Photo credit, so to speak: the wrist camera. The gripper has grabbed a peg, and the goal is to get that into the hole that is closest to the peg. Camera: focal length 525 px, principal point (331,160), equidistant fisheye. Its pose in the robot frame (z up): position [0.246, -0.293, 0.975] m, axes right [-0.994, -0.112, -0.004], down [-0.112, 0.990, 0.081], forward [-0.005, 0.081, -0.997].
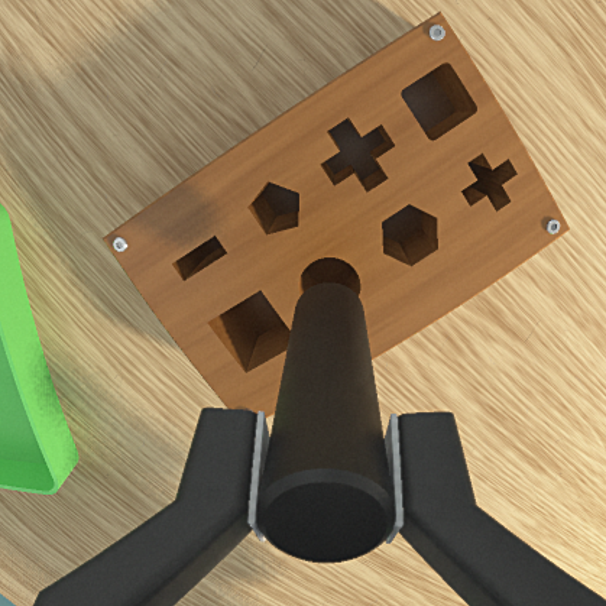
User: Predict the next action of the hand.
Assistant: It's lined up and straight, so push it straight in.
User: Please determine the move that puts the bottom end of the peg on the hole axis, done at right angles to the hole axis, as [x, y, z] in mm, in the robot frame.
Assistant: [0.1, 0.0, 0.0]
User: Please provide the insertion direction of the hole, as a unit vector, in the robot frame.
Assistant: [0.00, 0.00, -1.00]
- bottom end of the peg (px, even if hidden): (329,313)
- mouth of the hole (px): (329,286)
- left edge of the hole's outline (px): (298,286)
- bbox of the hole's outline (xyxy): [298, 257, 360, 315]
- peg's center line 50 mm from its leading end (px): (327,403)
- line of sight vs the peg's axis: 21°
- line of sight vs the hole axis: 19°
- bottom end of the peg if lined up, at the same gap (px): (328,313)
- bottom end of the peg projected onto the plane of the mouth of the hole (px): (329,286)
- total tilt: 0°
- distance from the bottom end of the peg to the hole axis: 0.0001 m
